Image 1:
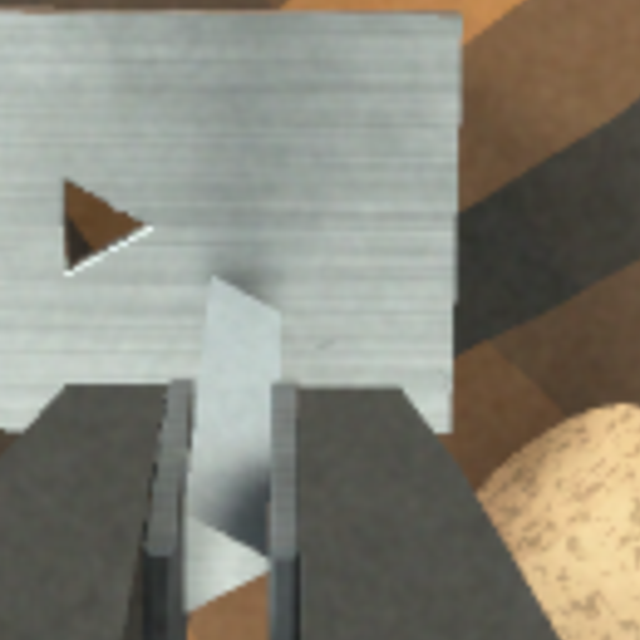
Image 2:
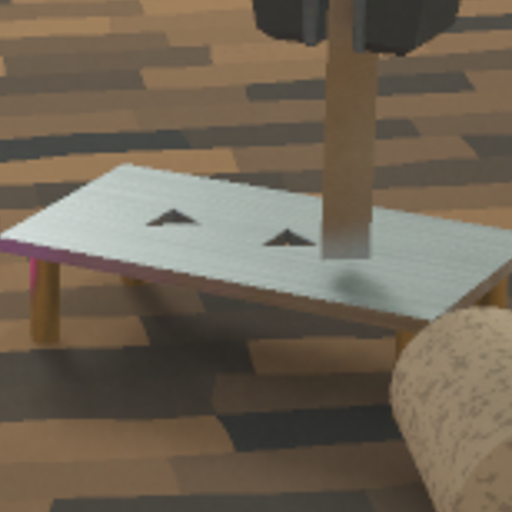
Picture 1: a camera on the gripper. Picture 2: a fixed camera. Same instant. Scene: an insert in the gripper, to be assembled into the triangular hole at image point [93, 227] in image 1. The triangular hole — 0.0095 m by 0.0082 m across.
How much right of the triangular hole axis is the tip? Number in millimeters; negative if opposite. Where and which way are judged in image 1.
+14.7

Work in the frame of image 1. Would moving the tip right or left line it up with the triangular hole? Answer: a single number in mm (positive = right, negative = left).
-14.7

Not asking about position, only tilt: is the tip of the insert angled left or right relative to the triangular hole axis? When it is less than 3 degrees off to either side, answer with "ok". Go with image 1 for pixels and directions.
ok

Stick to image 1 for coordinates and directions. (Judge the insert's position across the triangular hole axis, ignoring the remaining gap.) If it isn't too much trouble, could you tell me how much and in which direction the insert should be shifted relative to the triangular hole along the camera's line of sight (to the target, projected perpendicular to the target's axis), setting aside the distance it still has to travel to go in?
5.0 mm toward the camera

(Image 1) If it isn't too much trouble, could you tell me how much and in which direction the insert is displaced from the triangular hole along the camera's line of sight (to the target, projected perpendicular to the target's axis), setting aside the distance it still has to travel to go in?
5.0 mm away from the camera
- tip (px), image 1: [234, 313]
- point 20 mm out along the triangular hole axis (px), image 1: [72, 292]
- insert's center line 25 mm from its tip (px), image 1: [227, 409]
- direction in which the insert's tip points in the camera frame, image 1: [0.02, -0.24, 0.97]
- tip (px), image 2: [344, 254]
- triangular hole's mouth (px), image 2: [288, 240]
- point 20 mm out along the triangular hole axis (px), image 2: [291, 121]
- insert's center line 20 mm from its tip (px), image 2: [348, 132]
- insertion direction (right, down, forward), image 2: [0.05, 0.89, 0.45]
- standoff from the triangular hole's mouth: 2.4 mm
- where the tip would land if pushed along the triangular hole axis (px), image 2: [343, 269]
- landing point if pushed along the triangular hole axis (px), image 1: [235, 305]
